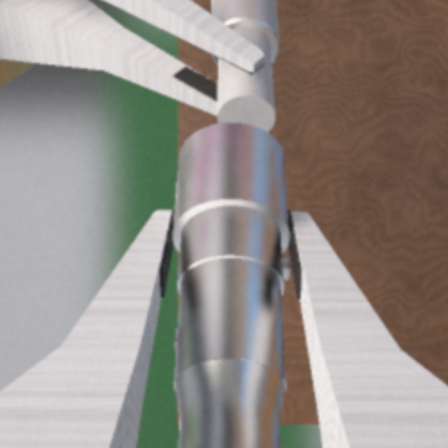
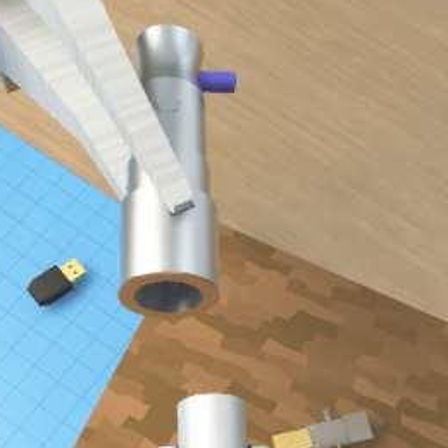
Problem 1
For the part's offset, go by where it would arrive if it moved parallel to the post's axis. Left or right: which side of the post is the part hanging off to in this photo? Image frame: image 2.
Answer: left

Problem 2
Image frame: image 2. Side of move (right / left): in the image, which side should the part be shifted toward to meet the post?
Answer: Right

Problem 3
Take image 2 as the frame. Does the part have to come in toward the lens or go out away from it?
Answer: out

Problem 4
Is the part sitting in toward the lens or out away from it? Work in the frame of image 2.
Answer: in

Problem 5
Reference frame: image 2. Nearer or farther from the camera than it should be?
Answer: nearer
